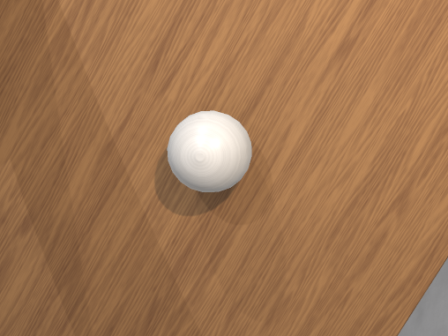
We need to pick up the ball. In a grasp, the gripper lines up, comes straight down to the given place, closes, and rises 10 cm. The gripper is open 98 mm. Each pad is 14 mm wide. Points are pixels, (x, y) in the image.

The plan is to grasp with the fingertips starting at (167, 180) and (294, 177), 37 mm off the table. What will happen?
It slips out as the fingers close.
